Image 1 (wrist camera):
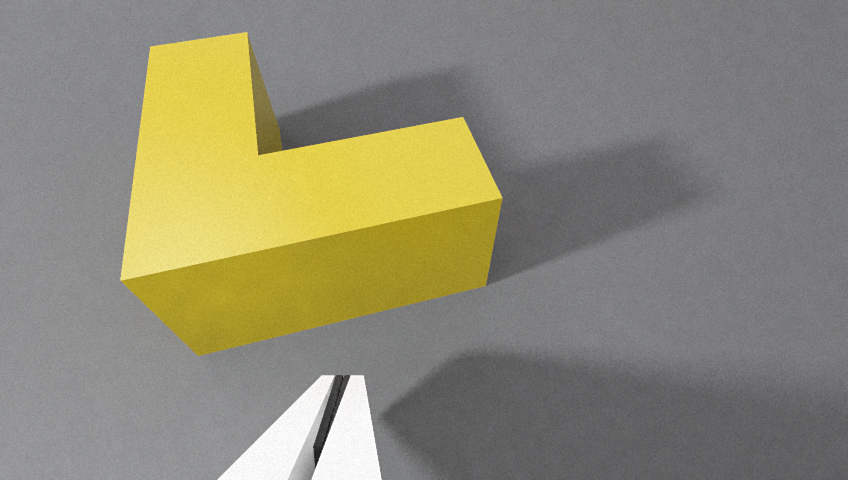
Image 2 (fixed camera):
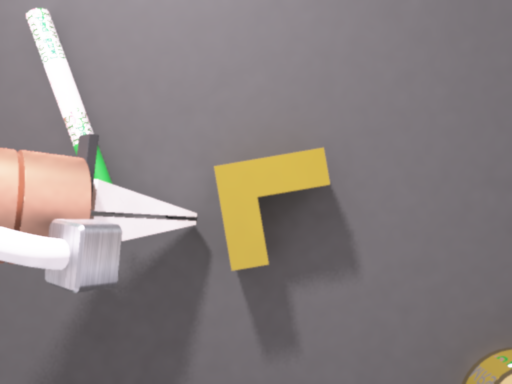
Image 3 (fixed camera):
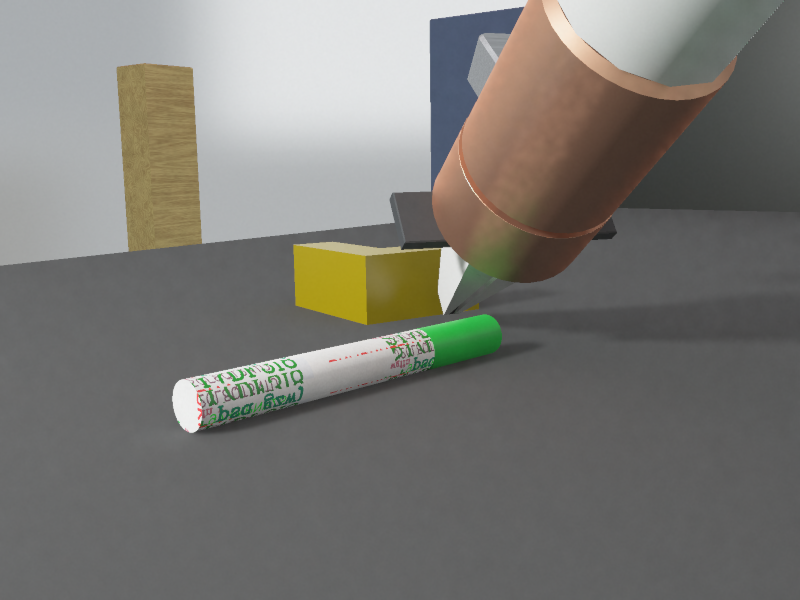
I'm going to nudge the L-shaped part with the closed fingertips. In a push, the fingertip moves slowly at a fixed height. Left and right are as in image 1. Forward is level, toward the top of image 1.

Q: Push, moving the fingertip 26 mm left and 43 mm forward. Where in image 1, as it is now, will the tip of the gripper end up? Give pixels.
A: [257, 228]

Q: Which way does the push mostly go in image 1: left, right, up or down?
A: up

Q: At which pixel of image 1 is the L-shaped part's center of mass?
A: [281, 197]

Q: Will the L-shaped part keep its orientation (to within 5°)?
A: No.
